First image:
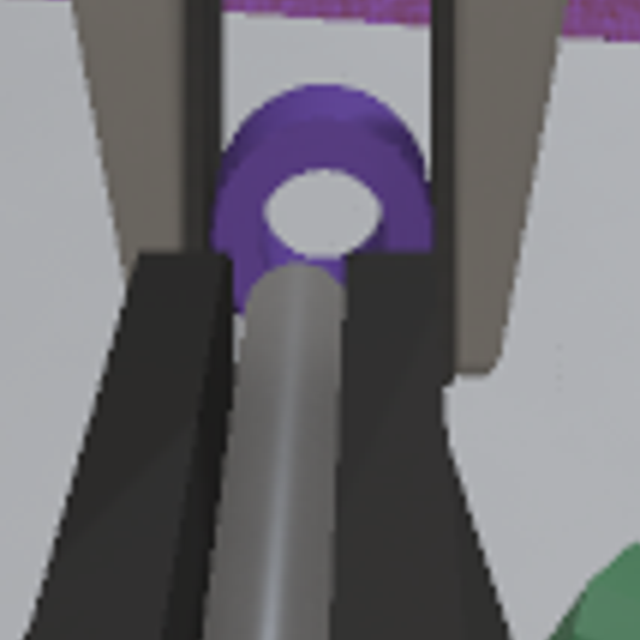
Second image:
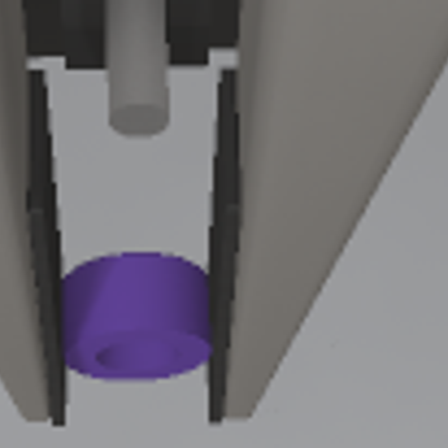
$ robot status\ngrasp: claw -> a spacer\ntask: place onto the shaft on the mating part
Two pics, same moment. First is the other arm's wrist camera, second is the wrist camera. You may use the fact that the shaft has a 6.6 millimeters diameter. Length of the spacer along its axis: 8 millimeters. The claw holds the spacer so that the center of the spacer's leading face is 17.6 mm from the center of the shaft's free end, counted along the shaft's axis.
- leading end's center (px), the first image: [322, 236]
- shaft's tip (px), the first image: [297, 317]
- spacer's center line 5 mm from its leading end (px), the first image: [323, 211]
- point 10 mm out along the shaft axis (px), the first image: [303, 242]
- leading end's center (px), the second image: [134, 281]
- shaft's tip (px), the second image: [139, 120]
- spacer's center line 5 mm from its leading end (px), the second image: [136, 325]
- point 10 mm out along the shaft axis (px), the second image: [141, 202]
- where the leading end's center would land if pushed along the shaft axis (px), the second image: [129, 136]
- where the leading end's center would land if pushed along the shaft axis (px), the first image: [314, 366]

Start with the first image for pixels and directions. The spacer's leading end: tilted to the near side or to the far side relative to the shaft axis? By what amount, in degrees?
near side, 5.1 degrees

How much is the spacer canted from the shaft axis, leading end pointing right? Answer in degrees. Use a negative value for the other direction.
1.0

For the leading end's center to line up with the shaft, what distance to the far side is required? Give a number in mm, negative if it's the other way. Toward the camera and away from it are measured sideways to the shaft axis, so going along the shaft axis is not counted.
-3

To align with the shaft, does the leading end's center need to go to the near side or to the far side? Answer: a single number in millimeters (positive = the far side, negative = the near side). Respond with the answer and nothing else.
-3

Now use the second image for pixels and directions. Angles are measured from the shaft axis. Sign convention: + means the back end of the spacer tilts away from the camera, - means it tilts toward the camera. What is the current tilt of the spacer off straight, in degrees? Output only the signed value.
+5.1

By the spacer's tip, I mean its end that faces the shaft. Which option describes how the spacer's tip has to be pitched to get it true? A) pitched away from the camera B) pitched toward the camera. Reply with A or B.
A
